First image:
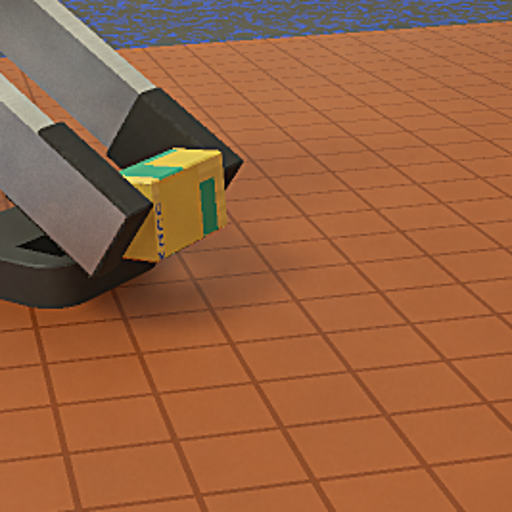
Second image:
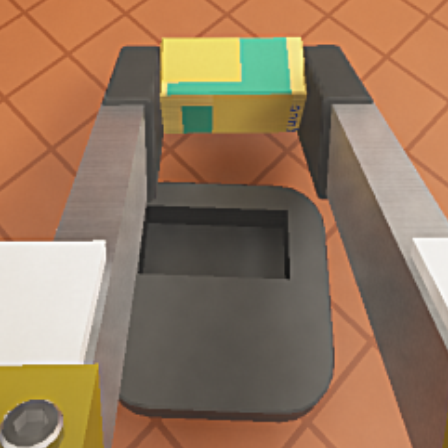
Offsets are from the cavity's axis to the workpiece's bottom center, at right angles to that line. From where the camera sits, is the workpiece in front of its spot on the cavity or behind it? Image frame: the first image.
in front
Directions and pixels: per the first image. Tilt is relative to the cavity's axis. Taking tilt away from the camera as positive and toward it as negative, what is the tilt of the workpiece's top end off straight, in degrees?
+3°
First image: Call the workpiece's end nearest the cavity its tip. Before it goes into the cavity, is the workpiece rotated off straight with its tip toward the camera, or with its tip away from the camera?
It's rotated with its tip toward the camera.
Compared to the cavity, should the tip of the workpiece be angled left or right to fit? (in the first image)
Left.
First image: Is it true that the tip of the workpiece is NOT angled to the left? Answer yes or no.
yes
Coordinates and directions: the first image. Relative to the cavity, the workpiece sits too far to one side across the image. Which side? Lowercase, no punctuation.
right
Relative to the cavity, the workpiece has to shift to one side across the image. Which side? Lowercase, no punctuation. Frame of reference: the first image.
left
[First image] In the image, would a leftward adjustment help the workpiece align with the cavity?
Yes
